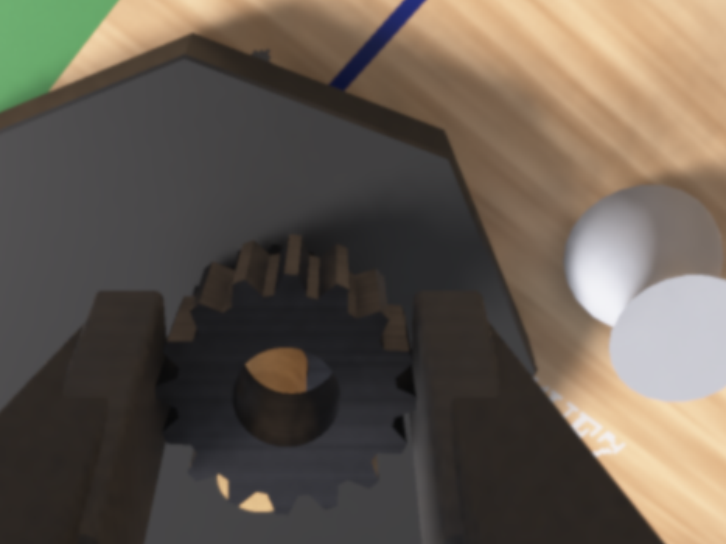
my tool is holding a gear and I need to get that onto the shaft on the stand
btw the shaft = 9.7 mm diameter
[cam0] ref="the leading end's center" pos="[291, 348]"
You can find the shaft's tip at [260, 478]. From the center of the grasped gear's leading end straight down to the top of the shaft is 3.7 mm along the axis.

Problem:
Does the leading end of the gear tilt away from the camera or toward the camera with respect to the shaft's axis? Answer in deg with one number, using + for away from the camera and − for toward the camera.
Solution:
+10

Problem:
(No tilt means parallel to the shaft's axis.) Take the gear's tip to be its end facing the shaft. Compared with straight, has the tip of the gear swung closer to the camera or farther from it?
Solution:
farther

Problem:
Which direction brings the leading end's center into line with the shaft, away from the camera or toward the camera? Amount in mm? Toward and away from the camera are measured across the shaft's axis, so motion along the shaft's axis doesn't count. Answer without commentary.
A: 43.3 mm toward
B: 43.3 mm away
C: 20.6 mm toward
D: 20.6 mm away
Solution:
D

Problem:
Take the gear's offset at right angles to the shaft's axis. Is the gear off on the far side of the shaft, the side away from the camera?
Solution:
No

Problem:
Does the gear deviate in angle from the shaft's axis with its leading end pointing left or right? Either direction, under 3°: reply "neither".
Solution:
neither

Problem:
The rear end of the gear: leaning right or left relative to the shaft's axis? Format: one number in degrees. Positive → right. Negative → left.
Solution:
-1

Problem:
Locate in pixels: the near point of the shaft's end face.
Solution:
[262, 445]

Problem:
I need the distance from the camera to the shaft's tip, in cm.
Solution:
13.2 cm

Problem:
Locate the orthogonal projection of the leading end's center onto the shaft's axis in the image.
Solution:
[258, 500]

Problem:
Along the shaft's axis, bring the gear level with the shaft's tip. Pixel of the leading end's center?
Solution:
[292, 328]
